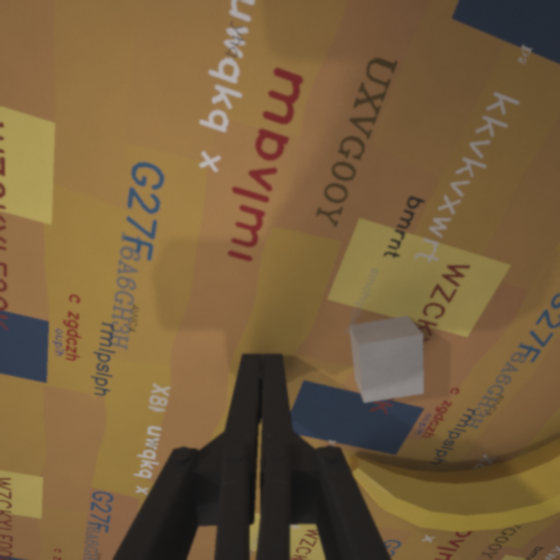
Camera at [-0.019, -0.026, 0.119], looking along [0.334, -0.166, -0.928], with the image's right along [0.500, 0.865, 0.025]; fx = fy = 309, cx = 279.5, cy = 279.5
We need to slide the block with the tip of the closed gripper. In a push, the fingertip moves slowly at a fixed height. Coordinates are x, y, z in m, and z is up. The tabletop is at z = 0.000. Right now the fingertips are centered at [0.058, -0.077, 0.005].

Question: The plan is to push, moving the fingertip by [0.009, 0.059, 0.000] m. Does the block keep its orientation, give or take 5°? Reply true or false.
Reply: false

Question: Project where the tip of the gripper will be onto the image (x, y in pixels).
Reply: [390, 331]

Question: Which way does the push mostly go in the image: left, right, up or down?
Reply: right

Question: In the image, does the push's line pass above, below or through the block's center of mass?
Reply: Above it
